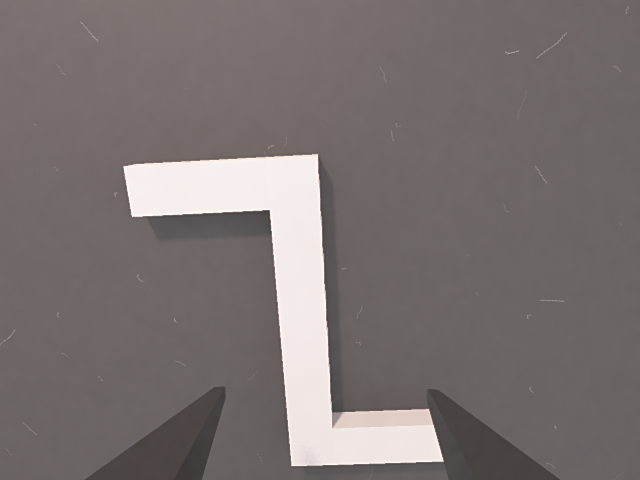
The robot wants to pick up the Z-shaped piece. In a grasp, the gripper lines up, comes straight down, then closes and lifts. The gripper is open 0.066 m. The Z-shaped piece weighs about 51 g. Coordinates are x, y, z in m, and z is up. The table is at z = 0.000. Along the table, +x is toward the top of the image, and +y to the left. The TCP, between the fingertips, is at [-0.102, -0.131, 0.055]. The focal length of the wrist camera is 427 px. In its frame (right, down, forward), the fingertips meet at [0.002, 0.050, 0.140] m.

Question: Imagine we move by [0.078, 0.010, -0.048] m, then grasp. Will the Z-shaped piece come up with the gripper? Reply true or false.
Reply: false
